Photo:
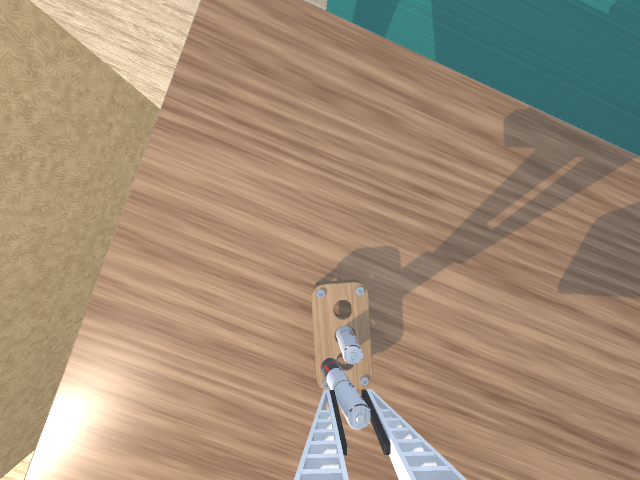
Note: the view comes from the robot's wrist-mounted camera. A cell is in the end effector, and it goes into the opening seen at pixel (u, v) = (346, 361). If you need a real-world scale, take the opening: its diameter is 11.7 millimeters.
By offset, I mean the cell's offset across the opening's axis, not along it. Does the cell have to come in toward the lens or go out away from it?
out
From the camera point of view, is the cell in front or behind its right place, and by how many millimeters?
In front, 5.0 mm
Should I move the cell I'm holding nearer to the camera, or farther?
I should move it farther.
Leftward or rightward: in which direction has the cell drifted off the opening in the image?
Leftward
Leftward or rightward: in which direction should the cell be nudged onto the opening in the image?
Rightward
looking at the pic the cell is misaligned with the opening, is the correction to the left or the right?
to the right
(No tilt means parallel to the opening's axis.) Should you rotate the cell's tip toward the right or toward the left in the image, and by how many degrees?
Toward the right, 11°
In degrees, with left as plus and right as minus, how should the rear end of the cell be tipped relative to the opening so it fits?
+11°
